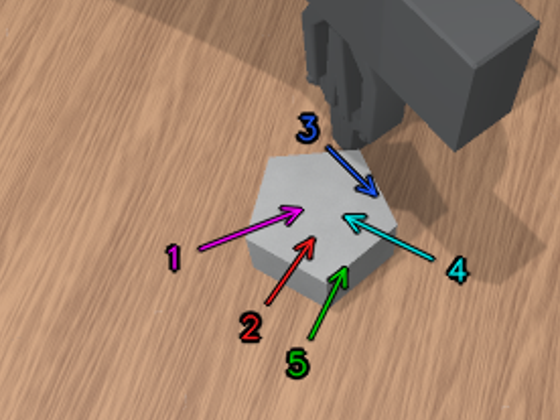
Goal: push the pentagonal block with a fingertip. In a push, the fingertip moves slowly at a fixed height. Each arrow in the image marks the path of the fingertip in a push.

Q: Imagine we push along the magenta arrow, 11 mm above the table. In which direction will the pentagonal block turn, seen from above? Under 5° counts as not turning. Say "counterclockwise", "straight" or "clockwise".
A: clockwise
